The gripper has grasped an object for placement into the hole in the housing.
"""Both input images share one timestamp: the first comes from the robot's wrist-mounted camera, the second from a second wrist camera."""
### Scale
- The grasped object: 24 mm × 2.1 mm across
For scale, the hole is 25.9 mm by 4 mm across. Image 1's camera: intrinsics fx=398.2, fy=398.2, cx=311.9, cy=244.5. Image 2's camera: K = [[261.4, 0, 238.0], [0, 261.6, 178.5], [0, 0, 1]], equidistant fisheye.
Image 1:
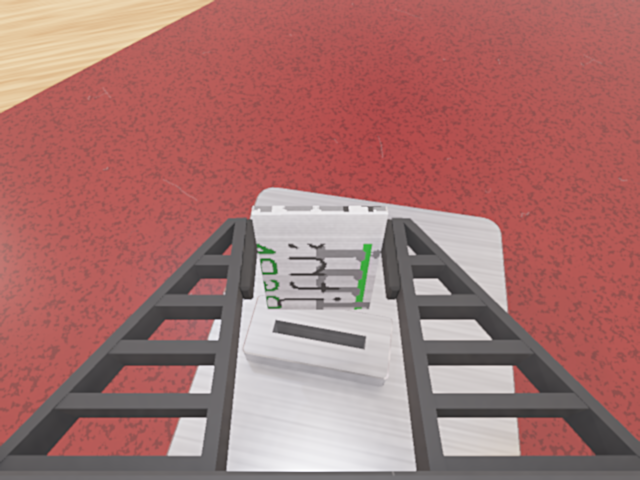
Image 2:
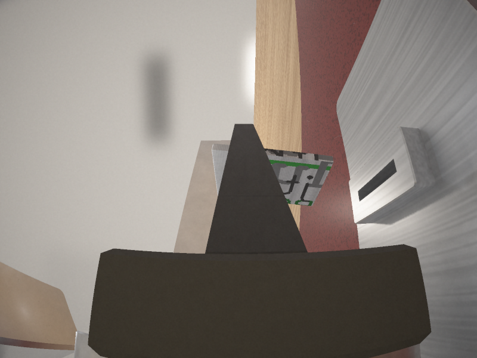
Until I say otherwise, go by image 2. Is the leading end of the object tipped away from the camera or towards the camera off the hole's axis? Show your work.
If it were straight, the object would be seen about 72° from end-on
It's seen about 76° from end-on
Its back end leans 76 - 72 = 4° away from the camera, so its leading end points towards the camera
Answer: towards
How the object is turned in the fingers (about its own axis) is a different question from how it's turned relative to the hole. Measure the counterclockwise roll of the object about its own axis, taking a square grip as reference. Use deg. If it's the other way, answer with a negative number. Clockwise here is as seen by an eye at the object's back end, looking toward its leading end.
0
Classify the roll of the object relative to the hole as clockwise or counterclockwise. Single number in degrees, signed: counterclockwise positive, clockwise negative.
11
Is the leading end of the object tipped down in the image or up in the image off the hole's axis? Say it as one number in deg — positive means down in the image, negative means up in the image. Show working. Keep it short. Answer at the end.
Leading end at x=321, y=184
30 mm back along its center line: x=222, y=173
If it were straight, that would be at x=220, y=184
The difference has a component of 10.7 px up in the image
At about 3.42 px/mm, that's 10.7 / 3.42 = 3.1 mm
Its back end leans asin(3.1 / 30) = 6° that way, so its leading end points down in the image
Answer: 6
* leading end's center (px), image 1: x=318, y=306
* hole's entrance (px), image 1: x=319, y=334
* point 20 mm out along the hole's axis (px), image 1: x=320, y=302
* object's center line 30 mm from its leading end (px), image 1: x=319, y=217
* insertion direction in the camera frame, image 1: [0.00, 0.56, 0.83]
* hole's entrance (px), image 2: x=374, y=182
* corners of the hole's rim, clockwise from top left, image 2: x=357, y=191, x=393, y=158, x=396, y=171, x=359, y=201
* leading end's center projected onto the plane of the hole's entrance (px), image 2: x=374, y=183
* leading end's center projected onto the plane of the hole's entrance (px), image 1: x=317, y=334
